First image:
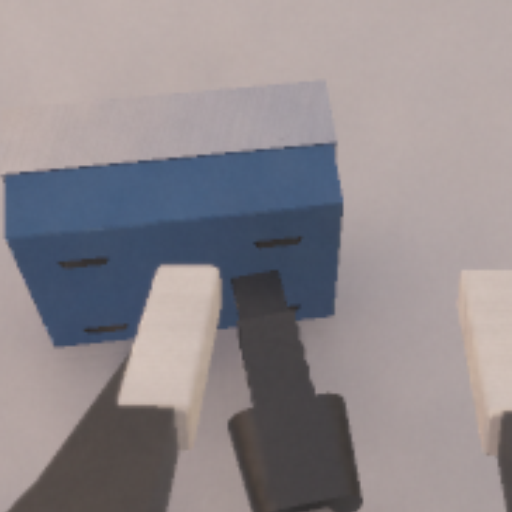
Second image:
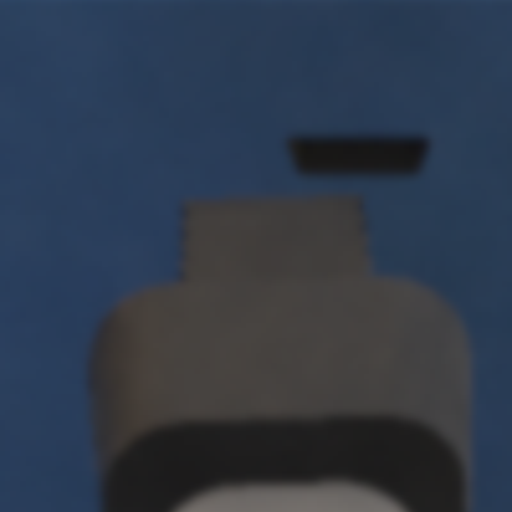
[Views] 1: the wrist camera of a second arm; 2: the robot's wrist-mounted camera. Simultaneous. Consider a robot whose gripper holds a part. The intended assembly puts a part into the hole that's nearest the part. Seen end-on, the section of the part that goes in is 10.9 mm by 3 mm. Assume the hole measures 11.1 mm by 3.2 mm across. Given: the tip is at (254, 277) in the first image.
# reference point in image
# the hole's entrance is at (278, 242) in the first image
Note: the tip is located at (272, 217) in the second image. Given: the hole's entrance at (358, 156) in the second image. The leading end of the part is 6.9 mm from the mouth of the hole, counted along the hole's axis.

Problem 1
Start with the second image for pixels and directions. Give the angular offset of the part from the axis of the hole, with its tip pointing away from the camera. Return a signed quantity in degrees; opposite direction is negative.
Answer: 4
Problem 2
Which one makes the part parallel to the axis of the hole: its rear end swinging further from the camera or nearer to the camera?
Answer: Further
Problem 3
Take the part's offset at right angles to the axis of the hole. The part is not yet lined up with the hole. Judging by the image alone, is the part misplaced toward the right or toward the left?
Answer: Toward the left
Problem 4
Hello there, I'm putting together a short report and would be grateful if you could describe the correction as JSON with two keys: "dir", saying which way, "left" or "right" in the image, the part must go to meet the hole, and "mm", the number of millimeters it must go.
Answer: {"dir": "right", "mm": 6}
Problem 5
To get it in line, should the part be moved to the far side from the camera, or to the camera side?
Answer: To the camera side, 3 mm.
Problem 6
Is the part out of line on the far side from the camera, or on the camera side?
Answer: On the far side from the camera, 3 mm.
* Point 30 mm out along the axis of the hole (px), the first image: (295, 364)
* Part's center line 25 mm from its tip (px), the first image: (277, 375)
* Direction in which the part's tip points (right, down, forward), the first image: [-0.23, -0.81, 0.54]
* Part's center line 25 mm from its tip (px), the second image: (278, 332)
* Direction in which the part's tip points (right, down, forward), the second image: [-0.08, -0.38, 0.92]
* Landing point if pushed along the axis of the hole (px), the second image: (278, 184)
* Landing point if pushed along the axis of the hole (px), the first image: (251, 250)
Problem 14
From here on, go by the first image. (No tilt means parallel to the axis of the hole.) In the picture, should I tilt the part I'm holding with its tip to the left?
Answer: No
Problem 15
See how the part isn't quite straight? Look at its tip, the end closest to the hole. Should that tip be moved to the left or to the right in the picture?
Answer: Right
